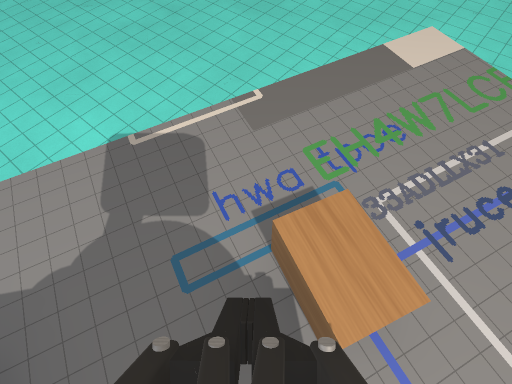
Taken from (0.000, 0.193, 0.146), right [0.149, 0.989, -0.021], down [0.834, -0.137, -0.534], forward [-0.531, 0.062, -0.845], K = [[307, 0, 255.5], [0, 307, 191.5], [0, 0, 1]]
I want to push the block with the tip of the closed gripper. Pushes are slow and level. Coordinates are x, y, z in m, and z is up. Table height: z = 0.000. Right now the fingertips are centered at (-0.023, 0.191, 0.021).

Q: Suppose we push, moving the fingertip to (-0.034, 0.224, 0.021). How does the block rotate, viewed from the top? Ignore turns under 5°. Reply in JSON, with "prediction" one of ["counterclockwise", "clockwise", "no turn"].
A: {"prediction": "no turn"}

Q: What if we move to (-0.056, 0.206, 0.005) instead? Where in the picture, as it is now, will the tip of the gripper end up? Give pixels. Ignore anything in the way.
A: (272, 246)

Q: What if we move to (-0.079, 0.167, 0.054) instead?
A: (162, 156)

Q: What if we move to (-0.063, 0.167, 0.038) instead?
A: (175, 212)

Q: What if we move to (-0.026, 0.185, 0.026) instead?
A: (230, 307)
